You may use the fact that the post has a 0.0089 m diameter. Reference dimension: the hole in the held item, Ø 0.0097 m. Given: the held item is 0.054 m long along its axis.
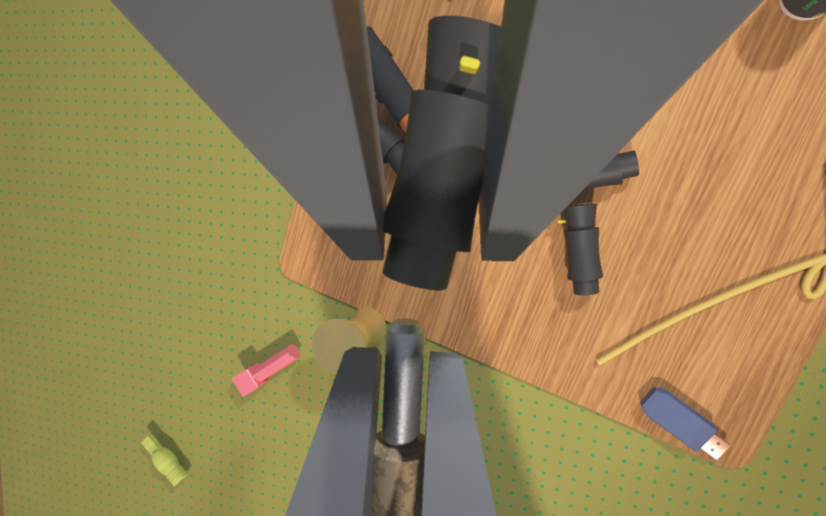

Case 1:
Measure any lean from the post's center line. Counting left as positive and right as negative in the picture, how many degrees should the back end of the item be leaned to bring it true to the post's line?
11°
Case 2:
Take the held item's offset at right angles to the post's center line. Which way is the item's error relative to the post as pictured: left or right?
Right
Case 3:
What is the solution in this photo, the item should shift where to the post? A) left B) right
A
